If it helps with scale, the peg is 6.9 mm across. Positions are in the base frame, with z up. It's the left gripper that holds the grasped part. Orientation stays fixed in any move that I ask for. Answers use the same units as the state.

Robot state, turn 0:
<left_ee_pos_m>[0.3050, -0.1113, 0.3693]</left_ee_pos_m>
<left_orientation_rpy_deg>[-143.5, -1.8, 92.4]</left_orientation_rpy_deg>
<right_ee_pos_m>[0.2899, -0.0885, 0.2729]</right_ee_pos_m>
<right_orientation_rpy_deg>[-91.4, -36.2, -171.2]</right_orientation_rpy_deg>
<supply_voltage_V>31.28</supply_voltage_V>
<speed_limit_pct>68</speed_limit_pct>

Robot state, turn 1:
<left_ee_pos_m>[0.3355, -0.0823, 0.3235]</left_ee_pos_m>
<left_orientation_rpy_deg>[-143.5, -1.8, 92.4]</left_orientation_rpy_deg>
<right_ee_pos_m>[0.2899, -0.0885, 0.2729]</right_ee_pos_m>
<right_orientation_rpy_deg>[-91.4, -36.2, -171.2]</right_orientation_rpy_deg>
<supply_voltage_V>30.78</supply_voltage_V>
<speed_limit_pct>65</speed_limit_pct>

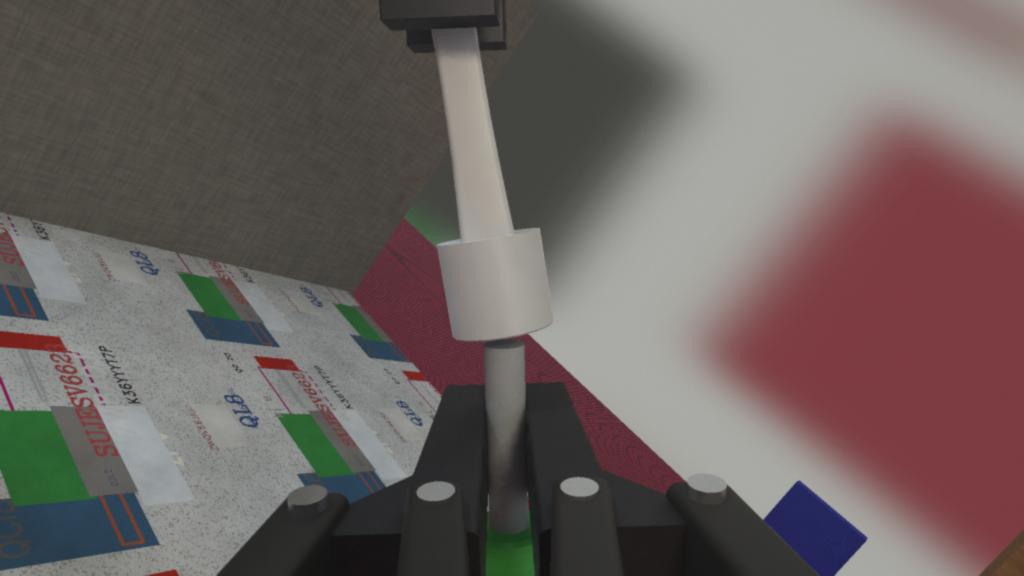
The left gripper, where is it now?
[0.3355, -0.0823, 0.3235]

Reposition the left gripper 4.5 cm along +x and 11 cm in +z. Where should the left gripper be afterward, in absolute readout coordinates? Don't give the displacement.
[0.3805, -0.0823, 0.4335]

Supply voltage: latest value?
30.78 V
